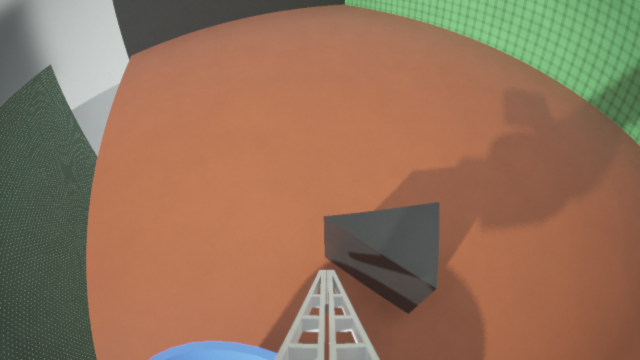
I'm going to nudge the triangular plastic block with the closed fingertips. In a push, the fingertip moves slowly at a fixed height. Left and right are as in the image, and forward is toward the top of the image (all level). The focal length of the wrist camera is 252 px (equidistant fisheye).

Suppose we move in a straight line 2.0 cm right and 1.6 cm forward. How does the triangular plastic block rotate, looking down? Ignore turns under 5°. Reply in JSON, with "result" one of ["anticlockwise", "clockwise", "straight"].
{"result": "clockwise"}
